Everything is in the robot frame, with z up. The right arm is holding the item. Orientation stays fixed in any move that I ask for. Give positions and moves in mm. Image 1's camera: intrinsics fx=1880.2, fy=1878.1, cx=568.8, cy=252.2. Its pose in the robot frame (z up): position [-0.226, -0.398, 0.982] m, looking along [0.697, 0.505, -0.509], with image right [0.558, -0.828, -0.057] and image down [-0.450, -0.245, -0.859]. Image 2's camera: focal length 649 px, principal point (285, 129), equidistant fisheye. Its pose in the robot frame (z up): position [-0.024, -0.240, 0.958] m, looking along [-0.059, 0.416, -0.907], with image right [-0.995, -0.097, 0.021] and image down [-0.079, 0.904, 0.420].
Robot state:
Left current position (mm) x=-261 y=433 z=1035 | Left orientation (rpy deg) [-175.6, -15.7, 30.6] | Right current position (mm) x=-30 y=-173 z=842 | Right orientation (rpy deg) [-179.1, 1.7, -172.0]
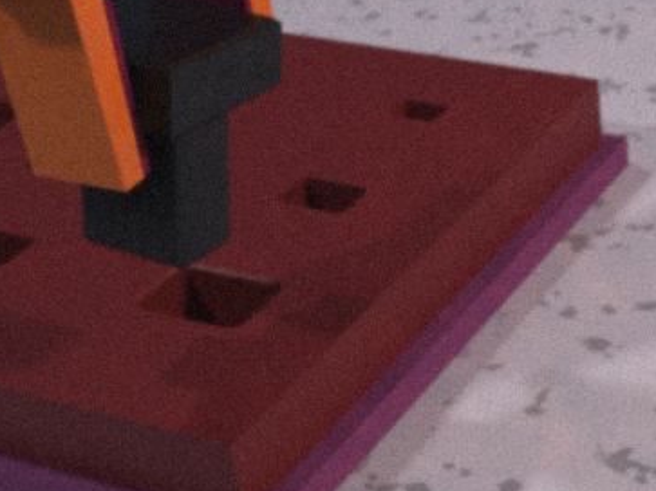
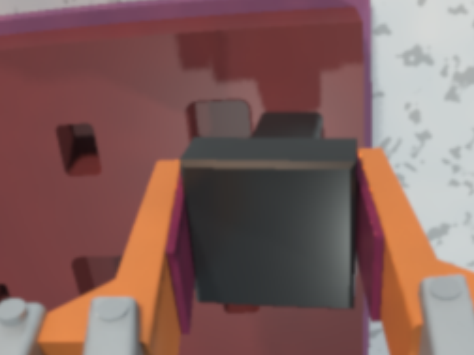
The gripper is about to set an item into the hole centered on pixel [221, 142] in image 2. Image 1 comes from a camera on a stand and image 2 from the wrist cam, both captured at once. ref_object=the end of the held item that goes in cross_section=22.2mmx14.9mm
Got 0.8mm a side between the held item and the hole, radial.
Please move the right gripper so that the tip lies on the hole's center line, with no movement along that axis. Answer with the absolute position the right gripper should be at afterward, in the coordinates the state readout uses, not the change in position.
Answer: x=-12 y=-163 z=842
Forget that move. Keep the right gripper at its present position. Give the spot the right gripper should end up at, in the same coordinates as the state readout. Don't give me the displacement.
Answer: x=-30 y=-173 z=842
